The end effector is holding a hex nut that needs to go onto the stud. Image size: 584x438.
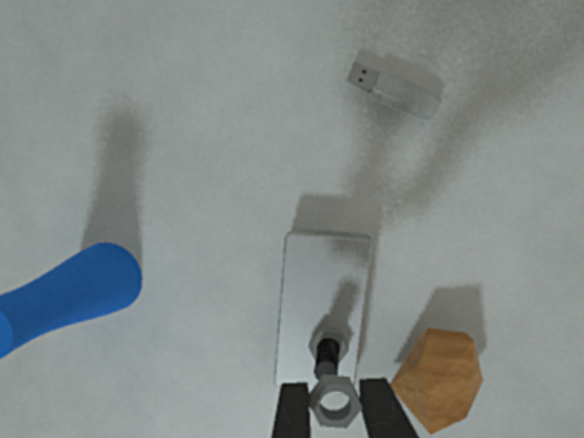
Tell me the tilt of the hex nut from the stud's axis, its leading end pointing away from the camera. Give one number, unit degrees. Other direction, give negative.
0.4
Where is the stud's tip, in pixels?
[325, 372]
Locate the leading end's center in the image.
[333, 396]
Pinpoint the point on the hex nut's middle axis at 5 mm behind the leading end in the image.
[334, 401]
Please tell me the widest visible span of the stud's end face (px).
24 px
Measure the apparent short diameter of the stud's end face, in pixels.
22 px
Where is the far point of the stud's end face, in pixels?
[324, 383]
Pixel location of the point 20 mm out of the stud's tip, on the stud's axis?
[323, 392]
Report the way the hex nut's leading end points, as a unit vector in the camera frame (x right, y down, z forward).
[0.04, -0.28, 0.96]
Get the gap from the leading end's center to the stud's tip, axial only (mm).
23.2 mm
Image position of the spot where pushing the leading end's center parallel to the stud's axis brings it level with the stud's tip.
[335, 372]
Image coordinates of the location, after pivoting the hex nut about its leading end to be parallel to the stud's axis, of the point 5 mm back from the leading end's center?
[333, 401]
